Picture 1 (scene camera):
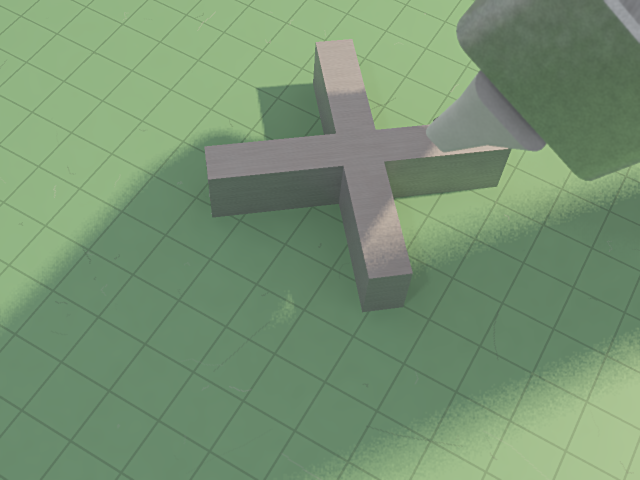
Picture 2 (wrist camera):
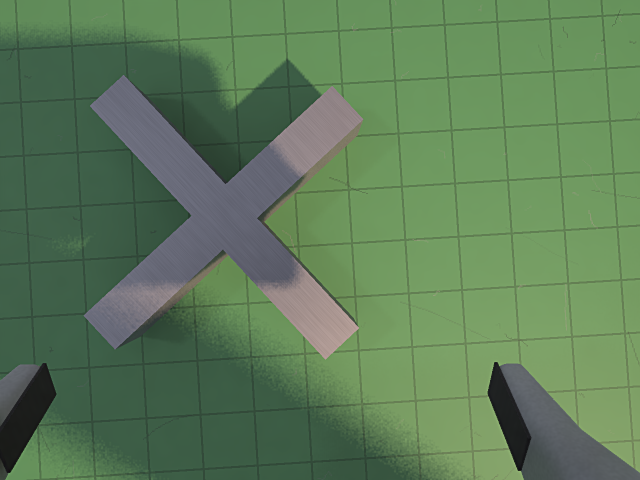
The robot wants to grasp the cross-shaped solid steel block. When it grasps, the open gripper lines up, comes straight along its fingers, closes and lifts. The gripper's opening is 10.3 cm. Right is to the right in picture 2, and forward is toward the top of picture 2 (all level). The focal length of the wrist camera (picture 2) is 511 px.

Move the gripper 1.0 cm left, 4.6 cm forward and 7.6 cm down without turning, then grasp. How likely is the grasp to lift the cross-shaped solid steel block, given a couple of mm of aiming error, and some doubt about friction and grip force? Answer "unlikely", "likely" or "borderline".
borderline

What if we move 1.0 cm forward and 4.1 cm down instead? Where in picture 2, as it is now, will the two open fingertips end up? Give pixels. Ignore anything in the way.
[118, 313] and [446, 312]

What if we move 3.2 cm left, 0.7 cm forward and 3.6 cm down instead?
[8, 324] and [346, 324]
